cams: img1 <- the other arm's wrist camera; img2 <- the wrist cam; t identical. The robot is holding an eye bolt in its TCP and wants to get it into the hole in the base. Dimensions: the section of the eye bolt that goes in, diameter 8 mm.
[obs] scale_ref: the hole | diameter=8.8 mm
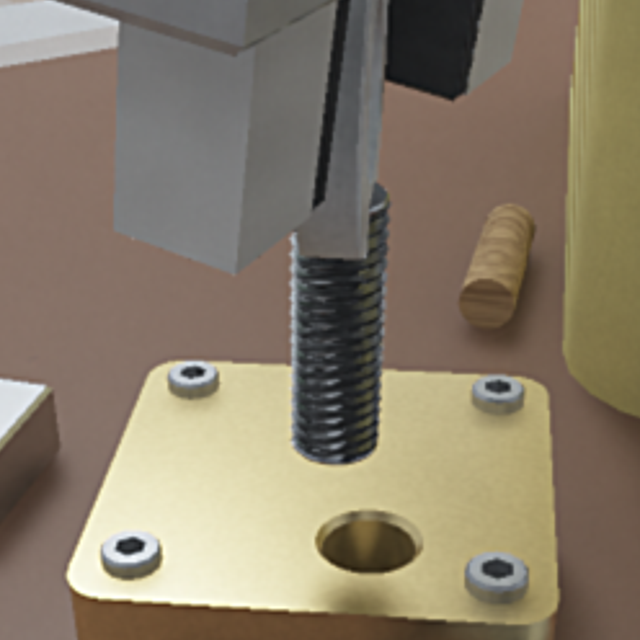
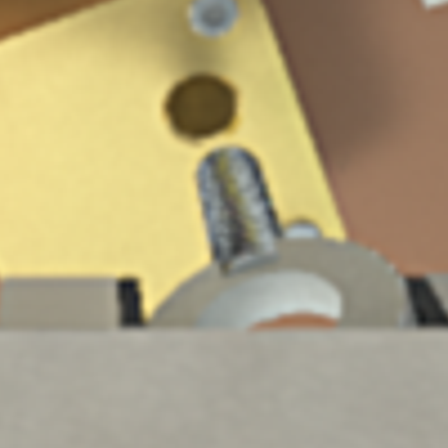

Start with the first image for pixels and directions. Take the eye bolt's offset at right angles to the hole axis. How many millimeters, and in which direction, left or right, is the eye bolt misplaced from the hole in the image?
3 mm, left
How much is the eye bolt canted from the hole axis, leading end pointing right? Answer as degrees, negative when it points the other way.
-1
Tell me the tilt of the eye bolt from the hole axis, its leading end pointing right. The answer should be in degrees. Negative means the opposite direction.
-1
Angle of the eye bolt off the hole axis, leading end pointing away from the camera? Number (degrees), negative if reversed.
0
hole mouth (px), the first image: [369, 541]
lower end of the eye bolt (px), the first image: [334, 443]
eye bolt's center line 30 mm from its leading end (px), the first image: [343, 111]
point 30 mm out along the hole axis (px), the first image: [375, 243]
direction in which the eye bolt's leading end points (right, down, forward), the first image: [0.00, 0.80, 0.60]
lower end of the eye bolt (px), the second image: [228, 173]
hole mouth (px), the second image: [203, 109]
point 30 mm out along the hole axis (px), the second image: [236, 243]
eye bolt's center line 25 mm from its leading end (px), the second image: [261, 298]
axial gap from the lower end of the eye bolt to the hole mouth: 1.1 cm
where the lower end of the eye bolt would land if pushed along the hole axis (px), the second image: [216, 129]
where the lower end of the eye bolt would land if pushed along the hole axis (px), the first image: [334, 543]
